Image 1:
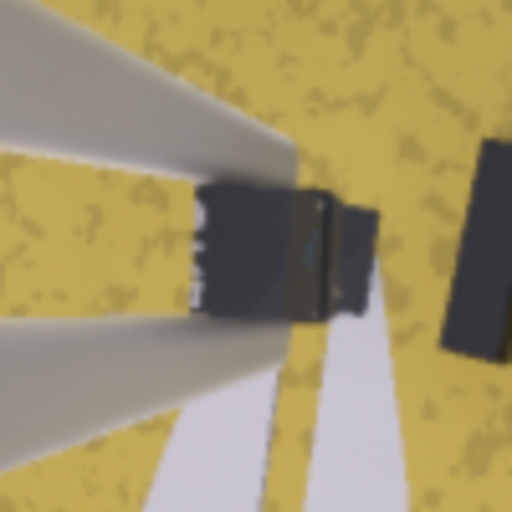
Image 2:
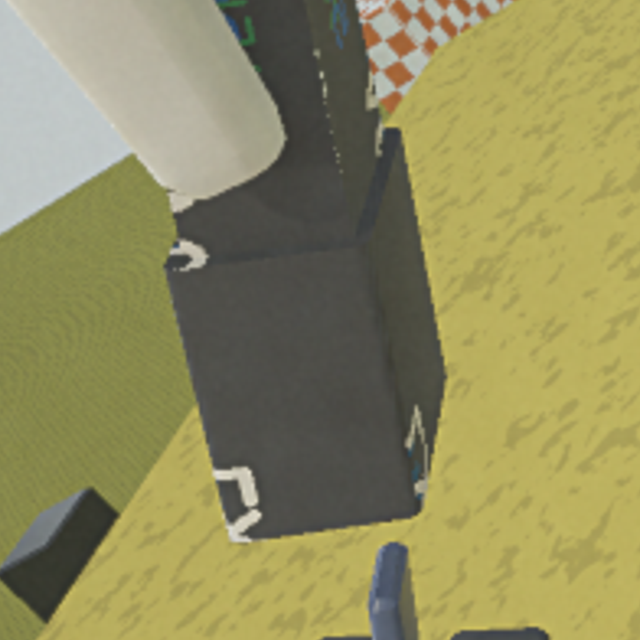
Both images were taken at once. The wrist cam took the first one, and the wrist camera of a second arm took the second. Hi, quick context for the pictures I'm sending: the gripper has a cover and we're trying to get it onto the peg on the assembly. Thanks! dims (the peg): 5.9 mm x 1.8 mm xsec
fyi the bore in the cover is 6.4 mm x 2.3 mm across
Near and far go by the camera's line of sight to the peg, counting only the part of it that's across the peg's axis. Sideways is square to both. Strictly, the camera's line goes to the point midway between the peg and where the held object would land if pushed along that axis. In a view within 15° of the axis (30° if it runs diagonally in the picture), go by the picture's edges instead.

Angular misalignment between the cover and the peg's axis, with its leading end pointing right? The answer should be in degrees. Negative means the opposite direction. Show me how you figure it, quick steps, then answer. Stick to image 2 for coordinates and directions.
Leading end at [345, 456]
20 mm back along its center line: [281, 154]
If it were straight, that would be at [303, 159]
The difference has a component of 20.4 px left
At about 19.29 px/mm, that's 20.4 / 19.29 = 1.1 mm
Its rear end leans asin(1.1 / 20) = 3° that way, so its leading end points right
Final answer: 3
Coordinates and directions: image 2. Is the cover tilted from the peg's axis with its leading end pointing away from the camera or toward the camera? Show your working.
Leading end at [345, 456]
20 mm back along its center line: [281, 154]
If it were straight, that would be at [303, 159]
The difference has a component of 9.6 px away from the camera
At about 8.36 px/mm, that's 9.6 / 8.36 = 1.1 mm
Its rear end leans asin(1.1 / 20) = 3° that way, so its leading end points toward the camera
Final answer: toward
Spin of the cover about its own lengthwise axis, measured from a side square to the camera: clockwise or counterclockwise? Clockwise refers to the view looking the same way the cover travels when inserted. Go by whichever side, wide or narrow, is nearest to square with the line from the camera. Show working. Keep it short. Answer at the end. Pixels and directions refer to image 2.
Across its leading end, its midline runs from [253, 469] to [436, 443]
Square to the camera, that would run from [252, 482] to [436, 430]
So it's rolled about 15° clockwise
Final answer: clockwise
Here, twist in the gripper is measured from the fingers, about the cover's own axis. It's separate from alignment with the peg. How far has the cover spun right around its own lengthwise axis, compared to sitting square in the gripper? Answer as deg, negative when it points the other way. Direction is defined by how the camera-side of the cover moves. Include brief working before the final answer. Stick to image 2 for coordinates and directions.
Across its leading end, its midline runs from [253, 469] to [436, 443]
Square in the fingers, that would run from [253, 469] to [436, 443]
So it's rolled about 0°
Final answer: 0
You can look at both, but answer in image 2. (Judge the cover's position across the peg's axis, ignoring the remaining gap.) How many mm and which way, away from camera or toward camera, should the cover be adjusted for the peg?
1.8 mm toward the camera.
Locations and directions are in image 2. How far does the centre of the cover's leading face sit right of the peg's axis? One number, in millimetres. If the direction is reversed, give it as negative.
-1.4
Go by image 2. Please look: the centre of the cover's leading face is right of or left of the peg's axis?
left
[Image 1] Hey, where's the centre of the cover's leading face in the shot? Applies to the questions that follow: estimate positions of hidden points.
[296, 255]
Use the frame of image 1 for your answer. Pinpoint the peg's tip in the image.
[312, 266]
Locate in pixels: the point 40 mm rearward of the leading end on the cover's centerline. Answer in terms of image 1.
[250, 252]
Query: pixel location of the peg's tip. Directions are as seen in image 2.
[387, 570]
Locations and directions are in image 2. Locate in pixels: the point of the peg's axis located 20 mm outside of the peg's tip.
[348, 287]
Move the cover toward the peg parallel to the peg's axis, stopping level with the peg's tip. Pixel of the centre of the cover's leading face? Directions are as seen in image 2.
[360, 556]
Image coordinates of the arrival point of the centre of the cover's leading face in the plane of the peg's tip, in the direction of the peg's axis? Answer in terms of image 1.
[298, 253]
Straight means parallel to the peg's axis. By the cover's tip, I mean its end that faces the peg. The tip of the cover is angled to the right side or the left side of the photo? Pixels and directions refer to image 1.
It is angled to the right side.
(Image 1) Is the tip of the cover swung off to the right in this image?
Yes.
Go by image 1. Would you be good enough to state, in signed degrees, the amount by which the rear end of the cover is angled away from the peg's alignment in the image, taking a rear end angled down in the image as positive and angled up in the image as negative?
-3°
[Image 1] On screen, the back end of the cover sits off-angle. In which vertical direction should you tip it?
Down
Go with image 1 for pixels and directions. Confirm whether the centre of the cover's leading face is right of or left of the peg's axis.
left
